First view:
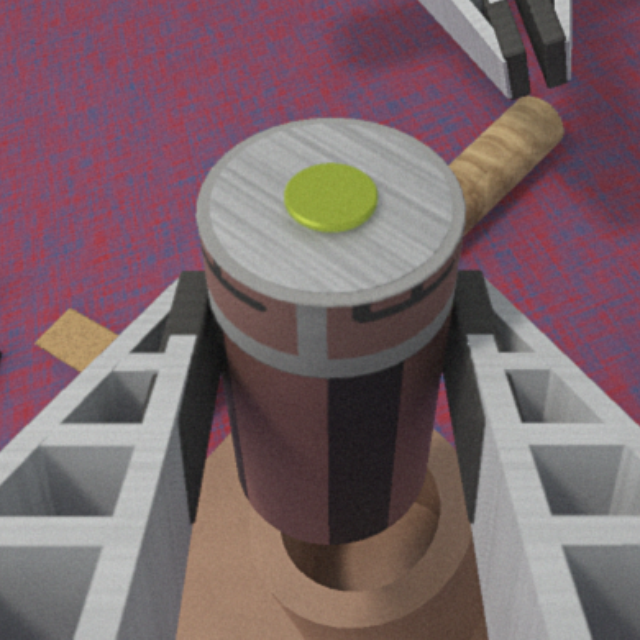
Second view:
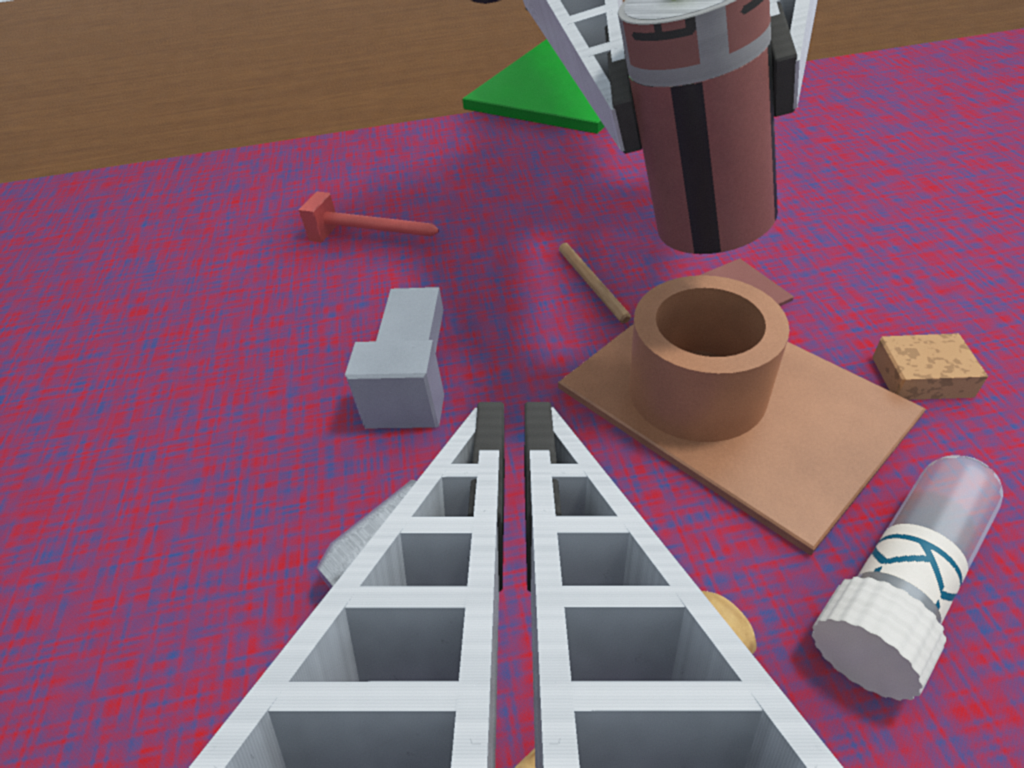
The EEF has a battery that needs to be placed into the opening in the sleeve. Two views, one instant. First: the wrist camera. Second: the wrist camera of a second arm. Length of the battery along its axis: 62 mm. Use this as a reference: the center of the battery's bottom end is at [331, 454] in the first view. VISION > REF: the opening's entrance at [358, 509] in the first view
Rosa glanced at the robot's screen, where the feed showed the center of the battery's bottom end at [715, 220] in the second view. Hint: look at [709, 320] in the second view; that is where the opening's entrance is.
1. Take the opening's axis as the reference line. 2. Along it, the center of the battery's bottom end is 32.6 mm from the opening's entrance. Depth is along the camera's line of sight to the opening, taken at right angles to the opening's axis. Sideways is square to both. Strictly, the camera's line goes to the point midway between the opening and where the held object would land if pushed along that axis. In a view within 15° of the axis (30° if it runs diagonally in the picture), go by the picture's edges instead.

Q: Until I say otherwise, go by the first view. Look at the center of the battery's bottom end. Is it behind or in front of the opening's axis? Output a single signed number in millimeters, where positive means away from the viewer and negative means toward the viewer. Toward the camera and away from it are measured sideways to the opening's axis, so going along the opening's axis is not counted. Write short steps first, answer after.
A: The first view: tip at [331, 454], opening at [358, 509]
The second view: tip at [715, 220], opening at [709, 320]
Let g be the gap along the axis, d the offset away from the first view's camera, and s the offset to the right in the first view
s ≈ -0.2 mm
In the first view it looks 10.2 mm out along the axis: 0.48 g + 0.88 d = 10.2
In the second view it looks 28.5 mm out along the axis: 0.77 g - 0.52 d - 0.36 s = 28.5
Solving: g = 32.7 mm, d = -6.2 mm
So: -6.2
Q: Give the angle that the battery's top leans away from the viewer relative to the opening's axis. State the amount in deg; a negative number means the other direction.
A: -5
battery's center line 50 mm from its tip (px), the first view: [331, 260]
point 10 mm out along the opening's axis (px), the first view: [347, 486]
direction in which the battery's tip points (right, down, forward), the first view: [0.00, 0.68, 0.73]
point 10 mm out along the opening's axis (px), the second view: [714, 295]
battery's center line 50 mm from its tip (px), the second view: [695, 40]
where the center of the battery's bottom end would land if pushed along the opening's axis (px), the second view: [700, 308]
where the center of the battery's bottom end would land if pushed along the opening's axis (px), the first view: [369, 536]
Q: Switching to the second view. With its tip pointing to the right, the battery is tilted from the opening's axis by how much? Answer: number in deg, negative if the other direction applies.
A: 13
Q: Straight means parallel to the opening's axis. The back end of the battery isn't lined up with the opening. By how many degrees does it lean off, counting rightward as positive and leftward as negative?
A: -13°
